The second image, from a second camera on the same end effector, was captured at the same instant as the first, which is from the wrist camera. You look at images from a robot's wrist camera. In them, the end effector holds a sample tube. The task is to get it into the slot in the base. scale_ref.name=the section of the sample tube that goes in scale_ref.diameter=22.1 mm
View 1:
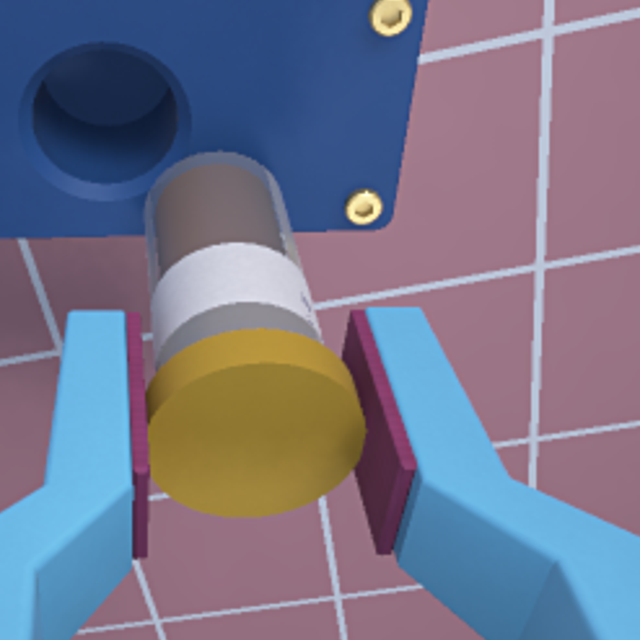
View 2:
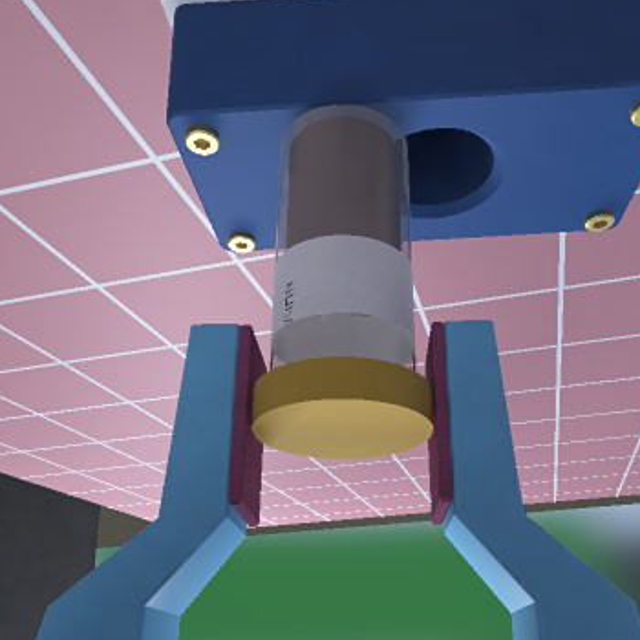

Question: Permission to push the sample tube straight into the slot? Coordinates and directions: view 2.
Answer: No. Move the sample tube 16.4 mm right and 14.0 mm to the far side. Then slide it straight in.
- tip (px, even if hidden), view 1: (212, 209)
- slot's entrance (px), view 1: (104, 125)
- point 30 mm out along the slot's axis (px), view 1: (100, 229)
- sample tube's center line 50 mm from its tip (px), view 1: (251, 432)
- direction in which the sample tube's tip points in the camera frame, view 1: [-0.02, -0.64, 0.77]
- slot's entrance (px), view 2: (435, 177)
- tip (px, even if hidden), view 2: (344, 148)
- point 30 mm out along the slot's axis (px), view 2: (447, 316)
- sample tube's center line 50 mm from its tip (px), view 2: (342, 418)
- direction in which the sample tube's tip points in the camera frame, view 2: [-0.01, -0.93, 0.37]
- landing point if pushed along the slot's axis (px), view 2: (343, 133)
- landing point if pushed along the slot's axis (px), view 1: (211, 199)
